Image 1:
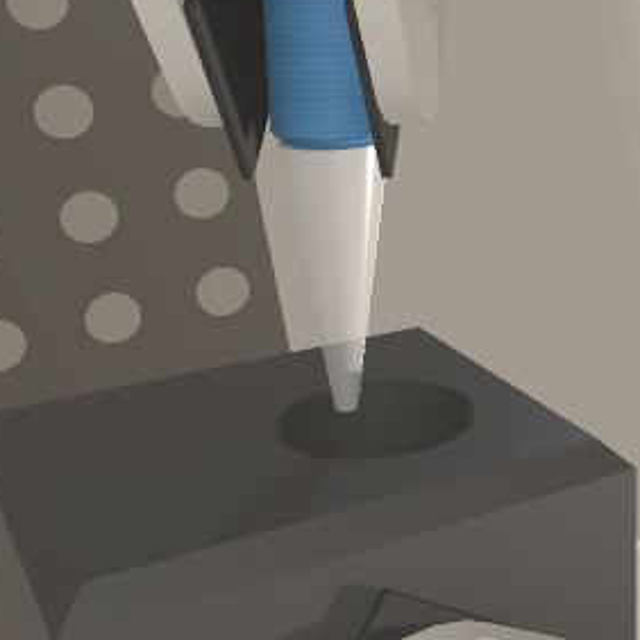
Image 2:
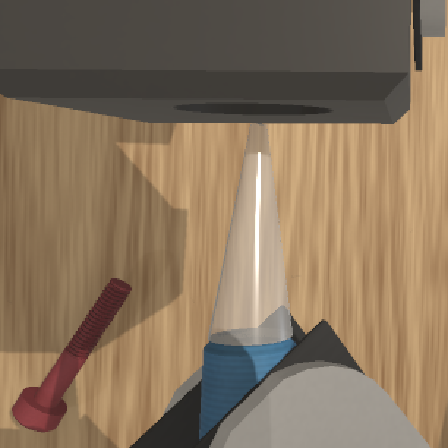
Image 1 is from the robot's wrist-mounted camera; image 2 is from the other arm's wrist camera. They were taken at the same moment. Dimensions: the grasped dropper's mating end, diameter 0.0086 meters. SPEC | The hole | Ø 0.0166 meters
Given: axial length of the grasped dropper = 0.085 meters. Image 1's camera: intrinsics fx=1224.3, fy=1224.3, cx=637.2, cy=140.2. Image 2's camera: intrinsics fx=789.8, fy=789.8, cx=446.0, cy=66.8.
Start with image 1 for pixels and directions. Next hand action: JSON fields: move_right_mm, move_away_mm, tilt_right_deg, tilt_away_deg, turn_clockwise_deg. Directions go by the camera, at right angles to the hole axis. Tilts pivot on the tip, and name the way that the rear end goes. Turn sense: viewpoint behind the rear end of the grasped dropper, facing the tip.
{"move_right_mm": 2.4, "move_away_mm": 0.9, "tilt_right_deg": 0, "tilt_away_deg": 0, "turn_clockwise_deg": 0}
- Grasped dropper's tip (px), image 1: (346, 407)
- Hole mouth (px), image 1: (376, 417)
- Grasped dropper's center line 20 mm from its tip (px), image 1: (335, 168)
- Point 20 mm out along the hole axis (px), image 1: (367, 182)
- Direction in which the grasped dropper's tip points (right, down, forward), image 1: [0.00, 0.98, 0.17]
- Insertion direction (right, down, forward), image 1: [0.00, 0.98, 0.18]
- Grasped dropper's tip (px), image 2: (258, 124)
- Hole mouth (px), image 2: (254, 109)
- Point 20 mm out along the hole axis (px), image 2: (248, 304)
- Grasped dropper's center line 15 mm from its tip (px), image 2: (253, 265)
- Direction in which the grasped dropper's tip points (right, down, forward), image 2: [0.01, -0.99, 0.13]
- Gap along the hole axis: 1.4 mm
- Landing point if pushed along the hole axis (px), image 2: (259, 111)
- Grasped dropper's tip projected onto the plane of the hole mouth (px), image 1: (347, 423)
